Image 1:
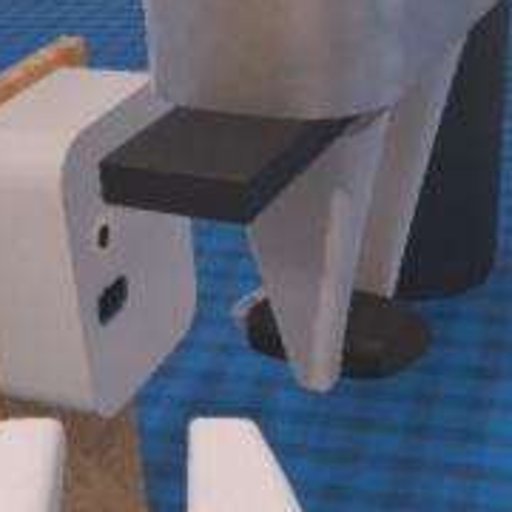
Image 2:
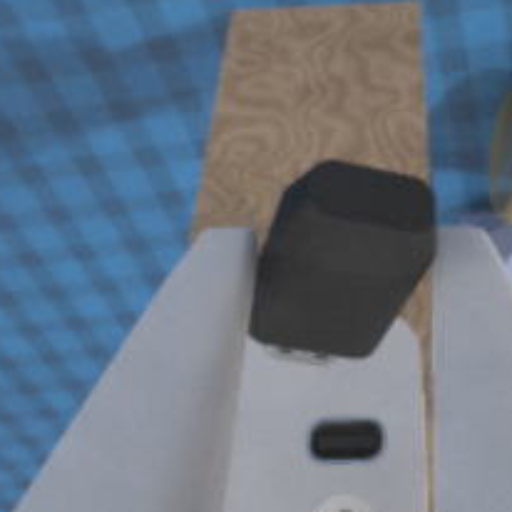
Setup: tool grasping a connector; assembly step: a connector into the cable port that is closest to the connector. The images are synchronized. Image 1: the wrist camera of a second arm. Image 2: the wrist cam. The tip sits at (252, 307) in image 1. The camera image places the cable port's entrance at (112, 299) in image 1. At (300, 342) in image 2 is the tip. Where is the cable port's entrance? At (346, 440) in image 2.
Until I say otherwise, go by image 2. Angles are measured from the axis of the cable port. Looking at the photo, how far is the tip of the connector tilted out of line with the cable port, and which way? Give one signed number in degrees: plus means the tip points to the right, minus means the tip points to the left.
-18°
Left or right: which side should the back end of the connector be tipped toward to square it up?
Left
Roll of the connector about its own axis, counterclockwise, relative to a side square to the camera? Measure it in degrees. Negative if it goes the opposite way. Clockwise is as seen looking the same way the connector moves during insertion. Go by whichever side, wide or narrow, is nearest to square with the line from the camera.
19
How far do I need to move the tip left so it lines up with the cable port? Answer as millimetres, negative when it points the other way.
-3.8
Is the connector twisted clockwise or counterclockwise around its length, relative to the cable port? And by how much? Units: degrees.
clockwise, 1°
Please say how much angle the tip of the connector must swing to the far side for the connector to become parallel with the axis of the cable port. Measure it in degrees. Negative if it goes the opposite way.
-12
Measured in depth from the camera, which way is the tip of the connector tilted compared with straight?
Away from the camera
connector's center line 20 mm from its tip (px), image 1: (335, 328)
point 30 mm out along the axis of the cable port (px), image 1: (256, 323)
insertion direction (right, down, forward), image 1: [-0.89, -0.16, 0.42]
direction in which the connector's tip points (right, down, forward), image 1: [-0.67, -0.20, 0.71]
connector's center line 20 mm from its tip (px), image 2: (337, 267)
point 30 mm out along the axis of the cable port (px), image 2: (326, 326)
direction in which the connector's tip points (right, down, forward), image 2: [-0.28, 0.58, 0.77]
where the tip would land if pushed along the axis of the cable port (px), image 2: (322, 445)
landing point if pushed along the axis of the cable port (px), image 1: (121, 286)
